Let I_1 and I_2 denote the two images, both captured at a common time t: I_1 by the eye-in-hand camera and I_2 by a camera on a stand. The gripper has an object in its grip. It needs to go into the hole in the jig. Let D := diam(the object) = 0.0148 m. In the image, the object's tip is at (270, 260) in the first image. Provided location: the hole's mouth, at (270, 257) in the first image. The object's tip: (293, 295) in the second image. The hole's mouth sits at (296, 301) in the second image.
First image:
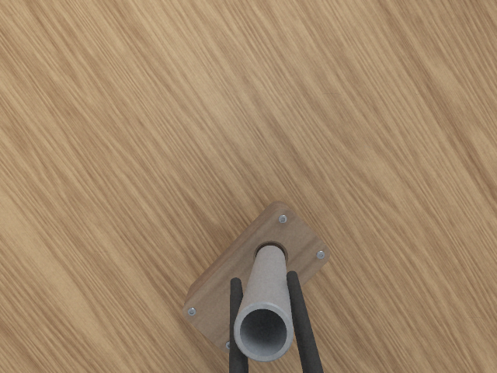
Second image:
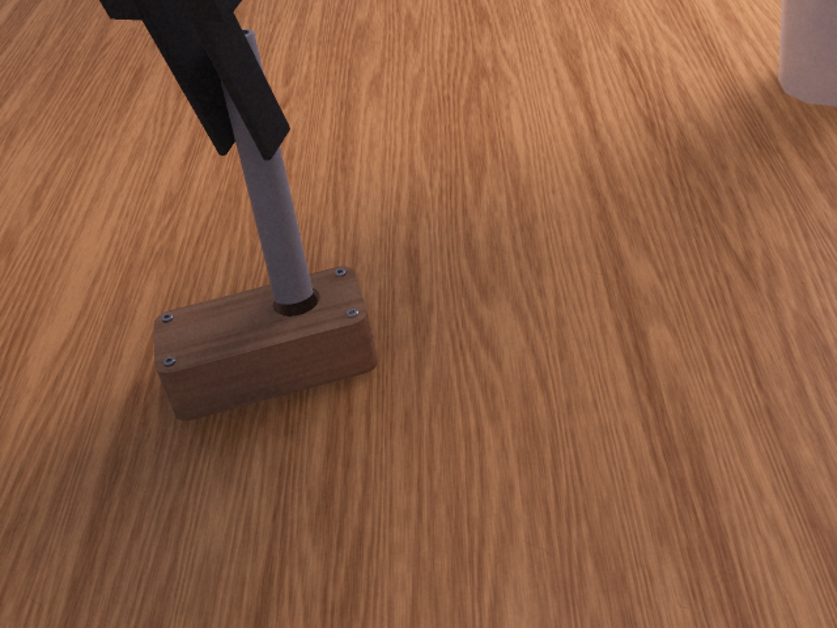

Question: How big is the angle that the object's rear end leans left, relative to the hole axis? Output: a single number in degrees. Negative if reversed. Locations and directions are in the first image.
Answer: 3
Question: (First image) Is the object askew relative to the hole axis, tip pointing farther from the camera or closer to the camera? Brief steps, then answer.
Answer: Tip at (270, 260)
50 mm back along its center line: (268, 284)
If it were straight, that would be at (281, 304)
The difference has a component of 21.9 px closer to the camera
At about 2.56 px/mm, that's 21.9 / 2.56 = 8.6 mm
Its rear end leans asin(8.6 / 50) = 10° that way, so its tip points farther from the camera
Answer: farther
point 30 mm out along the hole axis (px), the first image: (276, 280)
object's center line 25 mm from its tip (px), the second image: (279, 234)
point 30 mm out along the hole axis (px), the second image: (277, 235)
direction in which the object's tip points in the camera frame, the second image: [0.15, 0.88, 0.46]
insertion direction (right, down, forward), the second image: [0.16, 0.78, 0.61]
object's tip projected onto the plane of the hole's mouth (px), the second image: (295, 301)
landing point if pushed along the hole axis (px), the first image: (270, 258)
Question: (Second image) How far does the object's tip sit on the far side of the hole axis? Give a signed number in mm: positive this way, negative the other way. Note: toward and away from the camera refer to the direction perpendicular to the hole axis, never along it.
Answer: 0.2
